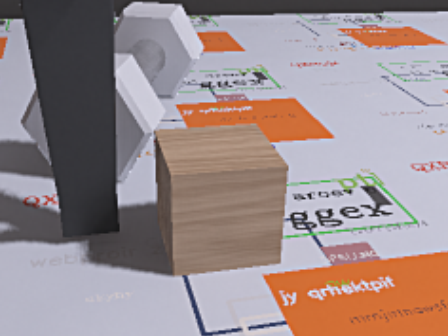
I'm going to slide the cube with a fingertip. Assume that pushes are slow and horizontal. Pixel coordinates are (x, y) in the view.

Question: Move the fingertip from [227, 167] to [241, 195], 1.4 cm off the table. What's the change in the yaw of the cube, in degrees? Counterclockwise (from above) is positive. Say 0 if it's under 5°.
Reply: -9
